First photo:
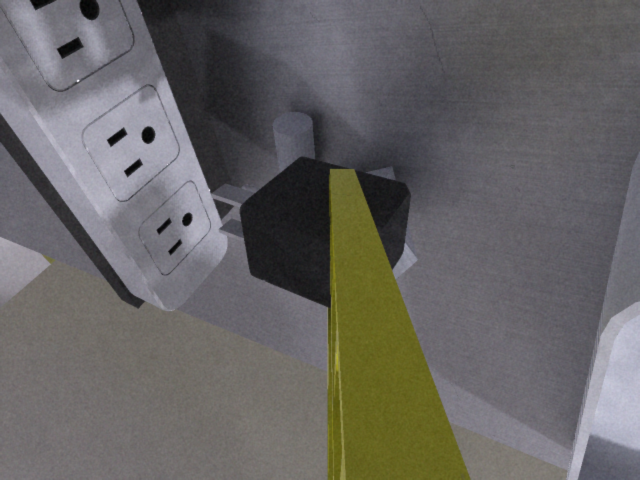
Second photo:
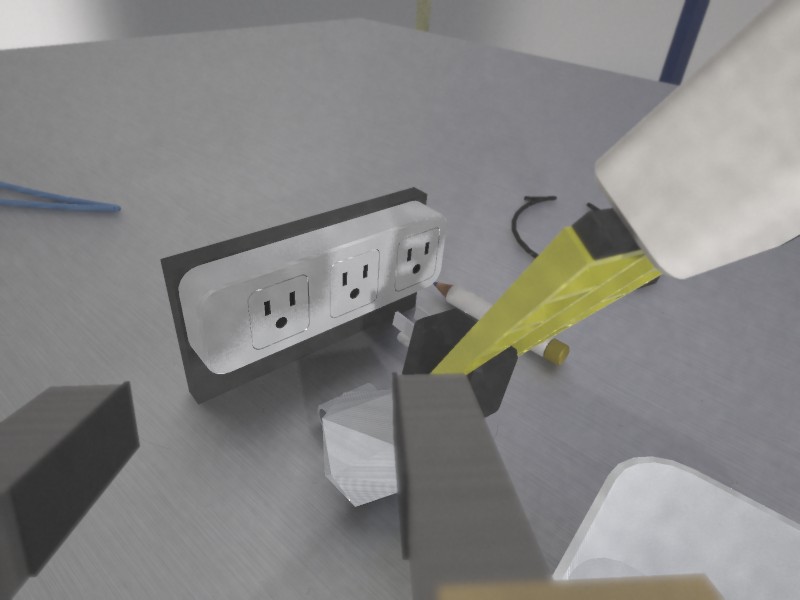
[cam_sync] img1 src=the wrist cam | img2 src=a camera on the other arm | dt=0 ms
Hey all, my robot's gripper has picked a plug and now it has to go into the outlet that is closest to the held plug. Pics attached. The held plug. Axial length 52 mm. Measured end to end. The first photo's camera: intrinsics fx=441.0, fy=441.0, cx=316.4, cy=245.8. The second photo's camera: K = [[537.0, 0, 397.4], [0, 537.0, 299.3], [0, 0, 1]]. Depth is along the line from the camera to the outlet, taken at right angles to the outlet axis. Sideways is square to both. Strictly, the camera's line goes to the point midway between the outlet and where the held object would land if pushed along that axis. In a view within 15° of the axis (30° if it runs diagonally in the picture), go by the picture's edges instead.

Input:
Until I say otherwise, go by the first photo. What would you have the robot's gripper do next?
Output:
Twist the plug 10° counterclockwise, as seen from its rear end. Move the plug 0.75 cm up in the image and 0.15 cm towards the camera. Then guide it straight in.
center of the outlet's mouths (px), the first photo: (136, 144)
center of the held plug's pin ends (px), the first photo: (232, 199)
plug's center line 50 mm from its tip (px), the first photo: (381, 249)
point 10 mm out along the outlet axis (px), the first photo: (157, 150)
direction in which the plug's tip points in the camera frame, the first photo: [-0.86, -0.30, 0.40]
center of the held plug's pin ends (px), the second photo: (403, 324)
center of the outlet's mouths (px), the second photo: (355, 283)
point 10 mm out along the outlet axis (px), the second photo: (367, 293)
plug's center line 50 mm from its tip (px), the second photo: (487, 389)
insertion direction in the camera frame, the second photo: [-0.64, -0.48, 0.60]
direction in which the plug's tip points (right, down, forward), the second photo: [-0.65, -0.48, 0.60]
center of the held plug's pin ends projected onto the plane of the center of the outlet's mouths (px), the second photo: (345, 279)
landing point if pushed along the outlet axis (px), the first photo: (133, 166)
